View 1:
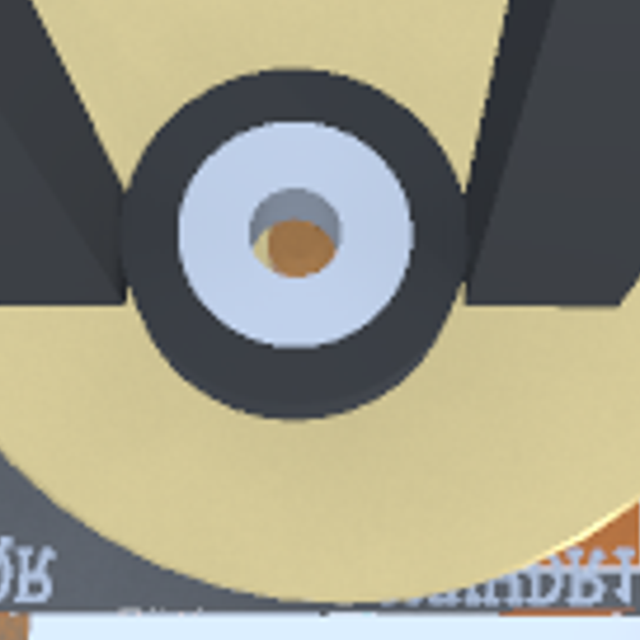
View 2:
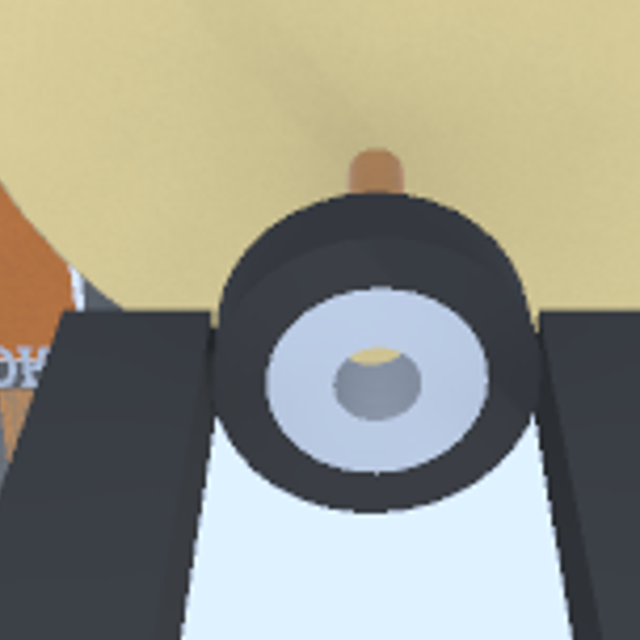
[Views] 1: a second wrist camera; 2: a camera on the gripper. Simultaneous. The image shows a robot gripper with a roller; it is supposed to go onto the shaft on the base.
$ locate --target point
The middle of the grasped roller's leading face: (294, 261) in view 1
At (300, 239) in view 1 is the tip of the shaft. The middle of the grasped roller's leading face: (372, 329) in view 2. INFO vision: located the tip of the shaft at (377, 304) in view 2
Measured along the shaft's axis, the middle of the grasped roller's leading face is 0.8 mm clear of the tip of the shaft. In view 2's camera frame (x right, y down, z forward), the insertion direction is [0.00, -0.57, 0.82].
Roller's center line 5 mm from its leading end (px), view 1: (295, 246)
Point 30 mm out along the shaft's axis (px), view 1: (284, 123)
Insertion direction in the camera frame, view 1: [-0.01, 0.19, 0.98]
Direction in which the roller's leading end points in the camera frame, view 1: [-0.05, 0.19, 0.98]
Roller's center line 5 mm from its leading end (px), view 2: (375, 358)
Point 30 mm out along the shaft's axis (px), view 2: (379, 513)
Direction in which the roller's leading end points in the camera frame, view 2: [-0.05, -0.57, 0.82]
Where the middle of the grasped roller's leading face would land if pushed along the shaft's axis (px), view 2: (372, 325)
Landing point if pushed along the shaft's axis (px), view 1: (295, 263)
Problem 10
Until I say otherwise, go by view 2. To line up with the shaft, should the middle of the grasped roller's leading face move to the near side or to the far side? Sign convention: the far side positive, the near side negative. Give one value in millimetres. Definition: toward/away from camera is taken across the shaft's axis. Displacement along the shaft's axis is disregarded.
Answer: -2.2
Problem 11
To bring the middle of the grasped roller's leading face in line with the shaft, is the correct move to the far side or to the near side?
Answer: Near side
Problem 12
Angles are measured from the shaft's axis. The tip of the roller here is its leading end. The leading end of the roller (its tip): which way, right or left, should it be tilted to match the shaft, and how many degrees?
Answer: Right, 3°
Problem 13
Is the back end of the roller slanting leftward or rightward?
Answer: It slants rightward.
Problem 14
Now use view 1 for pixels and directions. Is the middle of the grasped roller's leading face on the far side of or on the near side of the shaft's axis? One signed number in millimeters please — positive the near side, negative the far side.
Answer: 2.1
